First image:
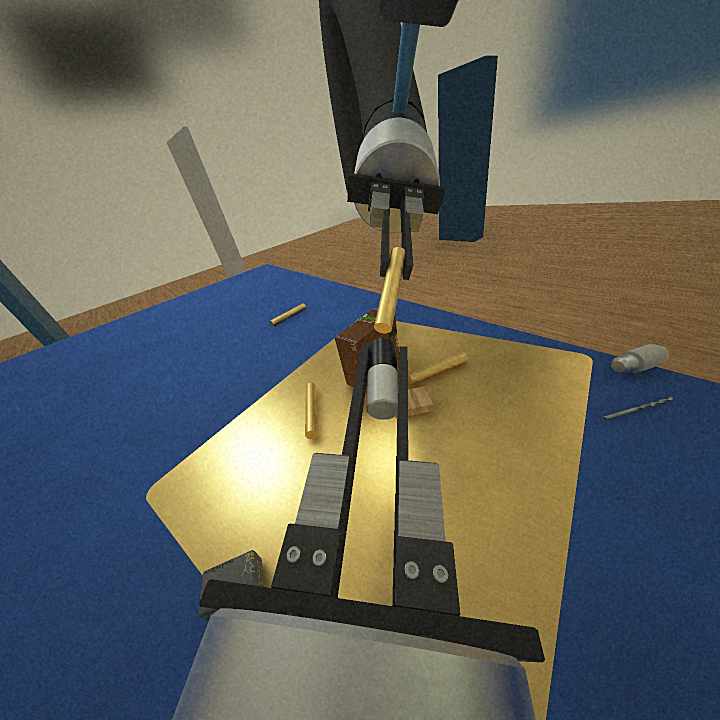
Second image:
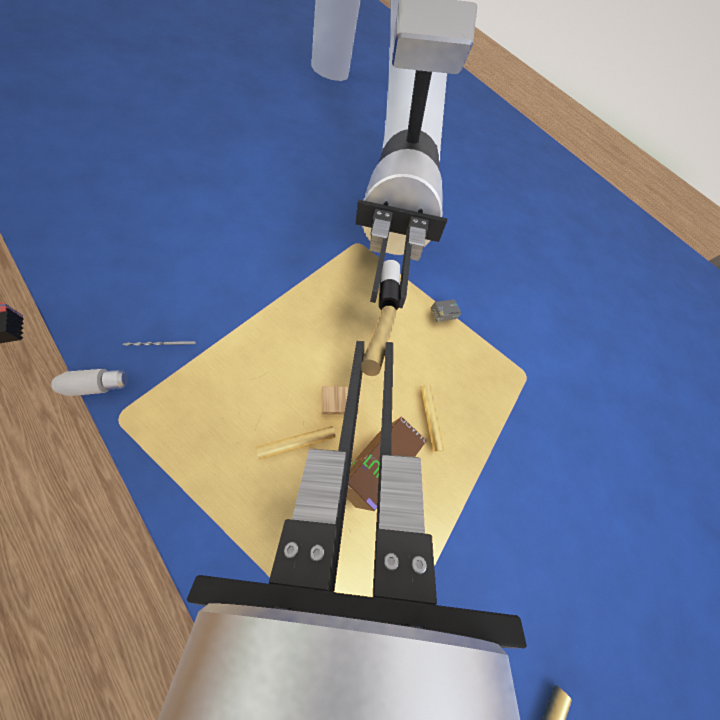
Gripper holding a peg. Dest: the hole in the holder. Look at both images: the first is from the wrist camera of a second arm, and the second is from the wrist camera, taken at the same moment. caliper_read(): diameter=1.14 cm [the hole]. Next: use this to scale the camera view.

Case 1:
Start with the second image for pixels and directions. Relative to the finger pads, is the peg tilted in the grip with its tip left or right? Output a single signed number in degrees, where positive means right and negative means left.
7
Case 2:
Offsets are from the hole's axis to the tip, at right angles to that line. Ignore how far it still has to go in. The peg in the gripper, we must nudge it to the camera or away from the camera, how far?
Away from the camera, 5.1 mm.
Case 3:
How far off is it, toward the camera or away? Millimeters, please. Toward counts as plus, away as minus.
+5.1 mm
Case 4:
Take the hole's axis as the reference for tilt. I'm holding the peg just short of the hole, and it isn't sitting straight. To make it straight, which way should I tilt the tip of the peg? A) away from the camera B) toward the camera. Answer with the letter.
B
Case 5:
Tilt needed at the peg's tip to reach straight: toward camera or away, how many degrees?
Toward, 19°
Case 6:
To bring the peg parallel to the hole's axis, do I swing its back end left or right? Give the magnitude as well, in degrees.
right, 7°
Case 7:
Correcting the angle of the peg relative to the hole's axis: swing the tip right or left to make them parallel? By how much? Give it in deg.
left, 7°
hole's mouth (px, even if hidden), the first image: [382, 348]
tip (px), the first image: [382, 328]
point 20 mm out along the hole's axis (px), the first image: [381, 327]
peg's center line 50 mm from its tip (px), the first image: [395, 269]
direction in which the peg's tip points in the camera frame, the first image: [-0.21, 0.87, -0.45]
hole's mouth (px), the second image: [388, 305]
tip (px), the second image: [389, 312]
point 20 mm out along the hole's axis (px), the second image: [387, 325]
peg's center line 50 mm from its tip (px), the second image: [376, 351]
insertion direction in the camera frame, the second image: [0.09, -0.82, 0.56]
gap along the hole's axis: 12.9 mm
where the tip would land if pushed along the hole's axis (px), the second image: [389, 300]
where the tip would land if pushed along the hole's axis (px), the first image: [383, 341]
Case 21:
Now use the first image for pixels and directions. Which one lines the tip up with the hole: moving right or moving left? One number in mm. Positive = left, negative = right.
0.6
